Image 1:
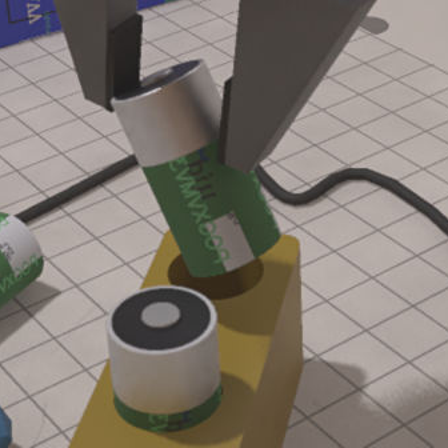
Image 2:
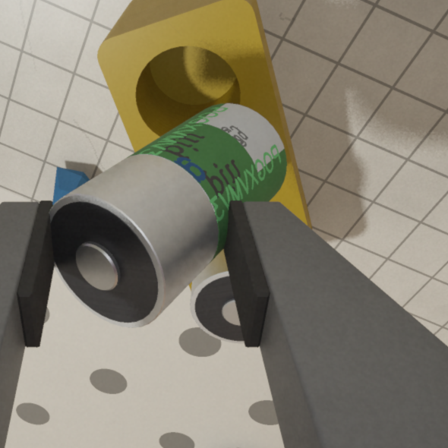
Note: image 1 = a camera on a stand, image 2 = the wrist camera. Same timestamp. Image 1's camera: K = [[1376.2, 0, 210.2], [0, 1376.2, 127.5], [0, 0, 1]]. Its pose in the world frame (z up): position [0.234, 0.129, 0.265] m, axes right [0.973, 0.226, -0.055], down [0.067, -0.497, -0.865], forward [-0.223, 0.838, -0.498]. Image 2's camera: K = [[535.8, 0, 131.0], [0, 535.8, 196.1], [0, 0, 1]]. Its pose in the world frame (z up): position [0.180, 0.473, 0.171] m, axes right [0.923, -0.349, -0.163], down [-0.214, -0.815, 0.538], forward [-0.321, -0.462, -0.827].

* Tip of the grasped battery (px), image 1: [236, 253]
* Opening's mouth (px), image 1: [215, 270]
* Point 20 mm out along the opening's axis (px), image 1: [211, 209]
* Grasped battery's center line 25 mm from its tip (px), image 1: [197, 167]
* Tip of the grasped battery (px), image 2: [234, 156]
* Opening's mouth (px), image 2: [187, 97]
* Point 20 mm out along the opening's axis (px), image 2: [180, 132]
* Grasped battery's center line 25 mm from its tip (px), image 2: [177, 201]
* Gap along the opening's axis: 14.9 mm
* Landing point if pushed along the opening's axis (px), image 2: [234, 129]
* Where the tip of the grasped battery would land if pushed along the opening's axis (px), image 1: [238, 299]
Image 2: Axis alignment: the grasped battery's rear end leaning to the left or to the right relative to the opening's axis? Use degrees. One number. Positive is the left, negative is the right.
27
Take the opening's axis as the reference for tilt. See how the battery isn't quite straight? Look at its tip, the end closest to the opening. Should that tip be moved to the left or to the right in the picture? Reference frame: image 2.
Left
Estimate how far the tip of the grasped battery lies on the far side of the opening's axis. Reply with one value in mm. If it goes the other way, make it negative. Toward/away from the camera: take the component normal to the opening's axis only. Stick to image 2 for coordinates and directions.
7.6
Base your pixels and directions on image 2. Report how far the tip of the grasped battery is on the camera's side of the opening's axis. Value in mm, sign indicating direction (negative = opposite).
-7.6
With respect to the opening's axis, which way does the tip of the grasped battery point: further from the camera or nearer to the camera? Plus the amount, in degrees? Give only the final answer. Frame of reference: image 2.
Further, 2 degrees
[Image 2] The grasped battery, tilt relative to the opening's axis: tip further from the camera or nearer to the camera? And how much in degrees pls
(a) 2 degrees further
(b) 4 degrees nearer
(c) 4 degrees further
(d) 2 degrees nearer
a
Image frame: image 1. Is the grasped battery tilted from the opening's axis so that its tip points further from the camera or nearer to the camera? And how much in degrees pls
Nearer, 18 degrees
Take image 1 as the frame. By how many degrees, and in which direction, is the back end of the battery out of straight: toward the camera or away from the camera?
18°, away from the camera
